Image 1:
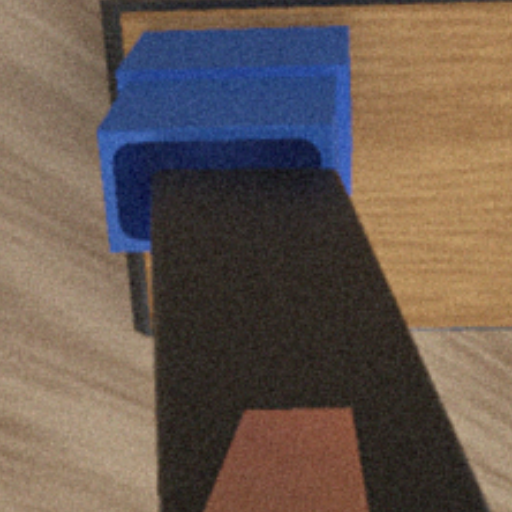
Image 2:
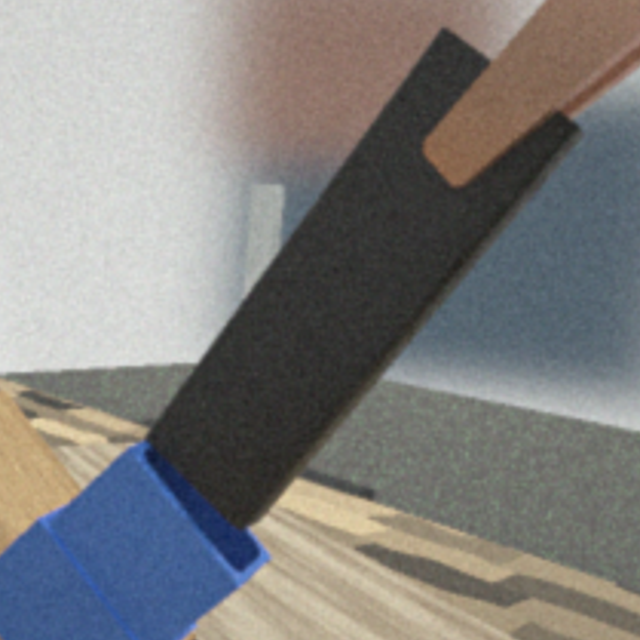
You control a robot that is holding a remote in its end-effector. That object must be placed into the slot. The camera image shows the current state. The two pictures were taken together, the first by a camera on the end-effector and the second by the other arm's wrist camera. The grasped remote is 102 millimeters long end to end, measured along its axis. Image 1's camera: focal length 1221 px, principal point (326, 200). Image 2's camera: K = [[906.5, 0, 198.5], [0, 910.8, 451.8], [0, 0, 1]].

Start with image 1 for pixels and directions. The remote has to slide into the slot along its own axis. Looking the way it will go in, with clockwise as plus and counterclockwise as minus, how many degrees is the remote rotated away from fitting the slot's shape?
+4.6°
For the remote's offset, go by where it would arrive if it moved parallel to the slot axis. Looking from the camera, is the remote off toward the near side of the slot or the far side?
Far side
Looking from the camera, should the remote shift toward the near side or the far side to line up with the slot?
Near side
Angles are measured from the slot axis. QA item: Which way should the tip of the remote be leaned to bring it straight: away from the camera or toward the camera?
The tip should be leaned 3.0° toward the camera.
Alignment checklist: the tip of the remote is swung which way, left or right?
left
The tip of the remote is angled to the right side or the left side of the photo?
It is angled to the left side.
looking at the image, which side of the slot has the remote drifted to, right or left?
right
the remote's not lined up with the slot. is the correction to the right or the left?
to the left
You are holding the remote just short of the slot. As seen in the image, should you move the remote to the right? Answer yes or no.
No
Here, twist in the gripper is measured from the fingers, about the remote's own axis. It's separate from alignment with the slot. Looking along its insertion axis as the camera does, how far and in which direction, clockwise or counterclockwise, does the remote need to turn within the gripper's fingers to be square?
It needs to turn 4.5° counterclockwise in the fingers.
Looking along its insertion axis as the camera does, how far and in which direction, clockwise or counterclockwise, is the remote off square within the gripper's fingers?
It's 4.5° clockwise off square in the fingers.
